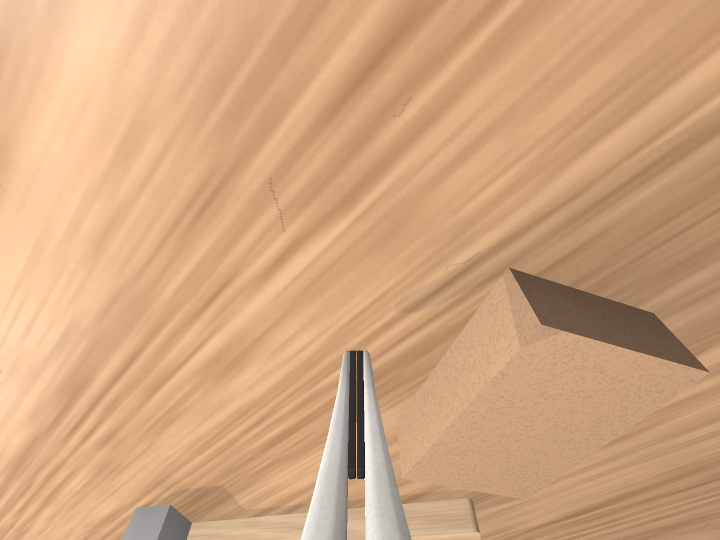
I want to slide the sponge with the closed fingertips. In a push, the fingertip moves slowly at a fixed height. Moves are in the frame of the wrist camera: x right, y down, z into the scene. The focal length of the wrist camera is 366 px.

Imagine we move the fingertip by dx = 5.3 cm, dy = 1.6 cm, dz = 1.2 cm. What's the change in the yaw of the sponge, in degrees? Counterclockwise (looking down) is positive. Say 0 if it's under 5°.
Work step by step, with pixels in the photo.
The push goes from (356, 354) to (484, 387).
In the photo, it goes mostly right.
The center of mass is at (519, 401). Projected to the push's height, it's at (516, 395).
The push's line passes through the center of mass.
Pushing right, through the center of mass, slides it with almost no turn.
Answer: 0

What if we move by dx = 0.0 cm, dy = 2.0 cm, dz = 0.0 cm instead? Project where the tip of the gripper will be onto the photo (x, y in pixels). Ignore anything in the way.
(356, 407)

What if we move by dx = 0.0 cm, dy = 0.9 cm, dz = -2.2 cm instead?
(356, 399)
